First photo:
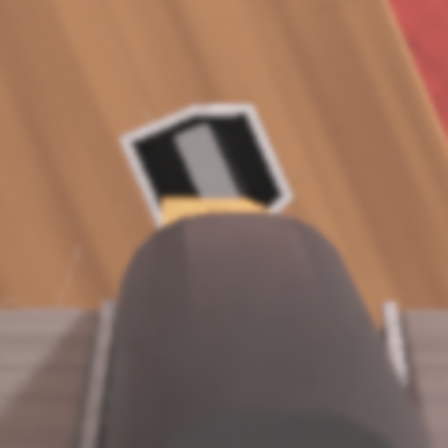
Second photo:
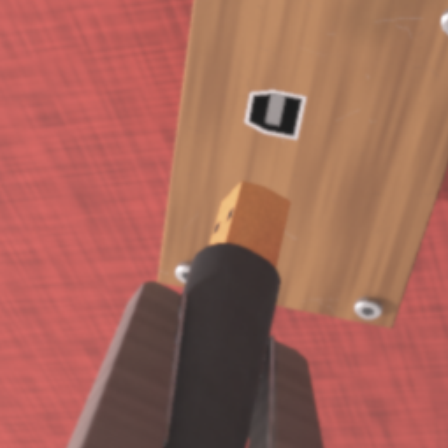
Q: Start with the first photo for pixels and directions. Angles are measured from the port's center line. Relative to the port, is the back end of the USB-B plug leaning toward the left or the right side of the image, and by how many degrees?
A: Toward the right side, 2.0 degrees

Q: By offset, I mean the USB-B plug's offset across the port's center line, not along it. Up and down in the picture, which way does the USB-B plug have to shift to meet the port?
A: Up

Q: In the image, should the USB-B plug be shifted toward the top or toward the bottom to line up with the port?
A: Toward the top

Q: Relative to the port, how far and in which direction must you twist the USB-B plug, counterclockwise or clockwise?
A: Twist it 23.7° counterclockwise.

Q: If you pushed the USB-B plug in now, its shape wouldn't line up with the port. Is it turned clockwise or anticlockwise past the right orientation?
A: It's turned clockwise past it.

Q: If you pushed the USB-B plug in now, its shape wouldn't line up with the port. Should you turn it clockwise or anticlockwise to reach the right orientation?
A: Turn it anticlockwise.

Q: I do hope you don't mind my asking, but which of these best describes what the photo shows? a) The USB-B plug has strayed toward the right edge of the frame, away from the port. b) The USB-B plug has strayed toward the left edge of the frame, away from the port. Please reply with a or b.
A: a

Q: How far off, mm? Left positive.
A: -1.2 mm
